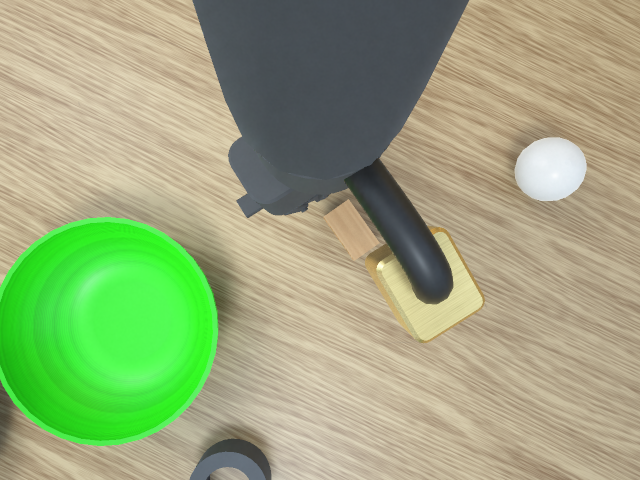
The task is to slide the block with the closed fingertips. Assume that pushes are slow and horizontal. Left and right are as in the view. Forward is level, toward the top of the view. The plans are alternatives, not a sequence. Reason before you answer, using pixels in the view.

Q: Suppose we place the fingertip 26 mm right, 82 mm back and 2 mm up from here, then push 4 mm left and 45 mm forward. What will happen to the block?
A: Center of mass: [350, 230]
Path: [357, 301] to [352, 233]
Looking along the push, its line passes 1 mm right of the center of mass.
That leaves almost no lever to turn it.
Answer: It slides along with almost no turn.

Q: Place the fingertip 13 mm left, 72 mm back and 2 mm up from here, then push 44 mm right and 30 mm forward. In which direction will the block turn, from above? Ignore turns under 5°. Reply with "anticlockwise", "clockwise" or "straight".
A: Center of mass: [350, 230]
Path: [299, 286] to [365, 241]
Looking along the push, its line passes 11 mm right of the center of mass.
Pushing on the right turns it counterclockwise.
Answer: anticlockwise

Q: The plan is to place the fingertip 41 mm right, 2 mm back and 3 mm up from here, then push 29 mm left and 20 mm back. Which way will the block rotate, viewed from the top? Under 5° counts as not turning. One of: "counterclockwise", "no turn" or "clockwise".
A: Center of mass: [350, 230]
Path: [380, 181] to [337, 212]
Looking along the push, its line passes 15 mm right of the center of mass.
Pushing on the right turns it counterclockwise.
Answer: counterclockwise

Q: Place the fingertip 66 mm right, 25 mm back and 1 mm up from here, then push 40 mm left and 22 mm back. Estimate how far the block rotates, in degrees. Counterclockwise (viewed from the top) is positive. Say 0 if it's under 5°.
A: Center of mass: [350, 230]
Path: [416, 217] to [357, 250]
Looking along the push, its line passes 14 mm left of the center of mass.
Pushing on the left turns it clockwise.
Answer: -52

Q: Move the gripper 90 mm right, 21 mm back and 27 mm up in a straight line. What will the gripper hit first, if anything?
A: Path of the gripper's tip: [319, 180] to [465, 206]
Height above the table: 5 mm to 32 mm
After 15 mm, a finger hits the block at [348, 199].
Answer: The block

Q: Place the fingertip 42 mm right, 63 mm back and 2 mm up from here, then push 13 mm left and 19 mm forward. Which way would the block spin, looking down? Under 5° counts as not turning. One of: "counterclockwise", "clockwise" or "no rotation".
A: Center of mass: [350, 230]
Path: [382, 273] to [362, 245]
The line of the push goes through the center of mass.
That leaves almost no lever to turn it.
Answer: no rotation
